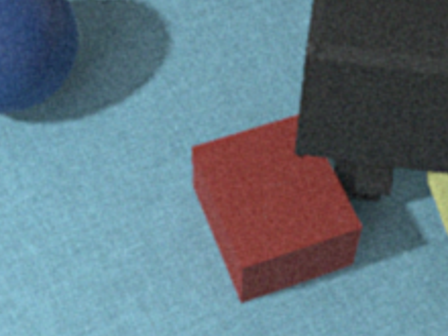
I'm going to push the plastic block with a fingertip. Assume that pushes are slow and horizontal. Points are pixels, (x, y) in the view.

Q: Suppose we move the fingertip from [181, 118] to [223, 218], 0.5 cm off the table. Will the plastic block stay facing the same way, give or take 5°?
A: No.
